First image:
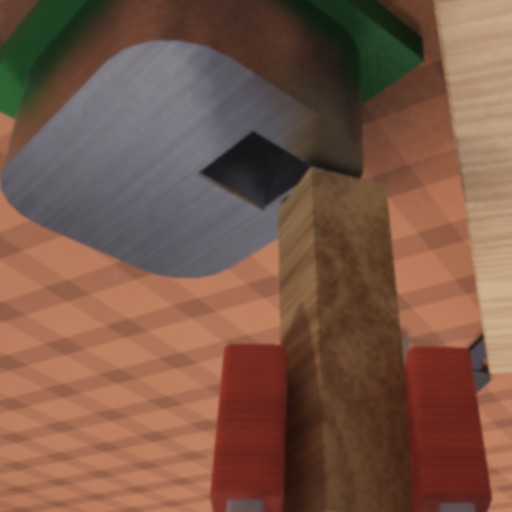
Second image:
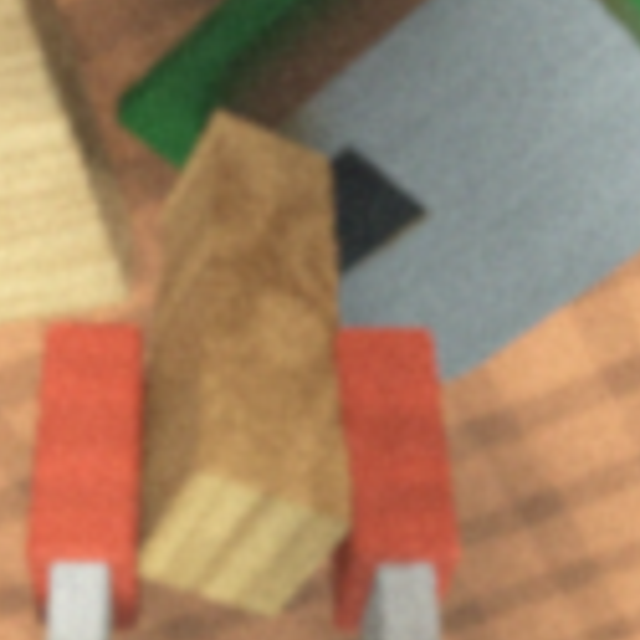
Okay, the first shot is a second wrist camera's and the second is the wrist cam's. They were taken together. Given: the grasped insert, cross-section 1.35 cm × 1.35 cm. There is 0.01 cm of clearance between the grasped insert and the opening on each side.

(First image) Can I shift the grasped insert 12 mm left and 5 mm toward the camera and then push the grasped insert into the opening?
Not yet. Tilt the grasped insert's tail end 3 degrees left and 3 degrees toward the camera, pivoting on its leading end. Roll it 18 degrees clockwise, as seen from its tail end. Then make that move, and guide it straight in.
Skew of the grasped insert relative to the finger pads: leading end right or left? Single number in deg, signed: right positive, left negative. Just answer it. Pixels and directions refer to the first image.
-3
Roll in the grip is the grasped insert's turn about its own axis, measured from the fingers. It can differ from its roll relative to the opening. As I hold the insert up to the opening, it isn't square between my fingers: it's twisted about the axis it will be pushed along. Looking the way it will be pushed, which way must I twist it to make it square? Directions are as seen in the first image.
Counterclockwise
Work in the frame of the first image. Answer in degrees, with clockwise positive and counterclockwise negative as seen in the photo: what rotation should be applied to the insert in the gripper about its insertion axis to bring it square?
-24°
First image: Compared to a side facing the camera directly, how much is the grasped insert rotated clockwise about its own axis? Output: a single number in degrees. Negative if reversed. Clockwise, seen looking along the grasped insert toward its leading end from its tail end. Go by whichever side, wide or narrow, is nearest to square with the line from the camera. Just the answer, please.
28
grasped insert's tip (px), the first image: [330, 198]
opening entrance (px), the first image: [259, 173]
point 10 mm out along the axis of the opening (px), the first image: [256, 224]
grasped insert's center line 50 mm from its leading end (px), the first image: [348, 501]
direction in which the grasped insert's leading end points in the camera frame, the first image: [-0.03, -0.87, 0.49]
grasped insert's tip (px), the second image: [246, 180]
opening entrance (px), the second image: [345, 216]
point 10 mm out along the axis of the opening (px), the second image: [354, 272]
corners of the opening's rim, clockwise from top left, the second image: [261, 218], [349, 147], [428, 214], [342, 280]
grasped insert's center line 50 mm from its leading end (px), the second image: [238, 516]
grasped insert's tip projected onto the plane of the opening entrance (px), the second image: [246, 176]
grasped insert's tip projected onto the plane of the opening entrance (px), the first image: [330, 194]
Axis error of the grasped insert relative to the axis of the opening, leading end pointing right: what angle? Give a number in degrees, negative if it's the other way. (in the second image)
2
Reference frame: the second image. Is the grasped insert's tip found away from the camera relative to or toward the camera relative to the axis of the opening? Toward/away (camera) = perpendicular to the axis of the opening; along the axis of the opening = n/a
toward
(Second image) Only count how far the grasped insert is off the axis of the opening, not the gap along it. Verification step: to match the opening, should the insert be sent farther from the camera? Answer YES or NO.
YES
